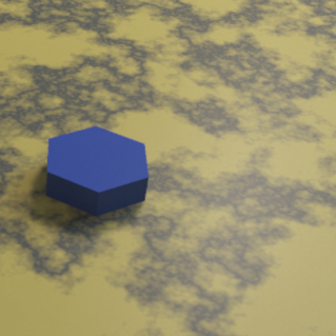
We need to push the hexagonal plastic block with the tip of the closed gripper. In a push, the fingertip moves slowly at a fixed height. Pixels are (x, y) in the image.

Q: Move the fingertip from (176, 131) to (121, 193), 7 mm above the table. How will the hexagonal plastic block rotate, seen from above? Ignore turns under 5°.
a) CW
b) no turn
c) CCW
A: a
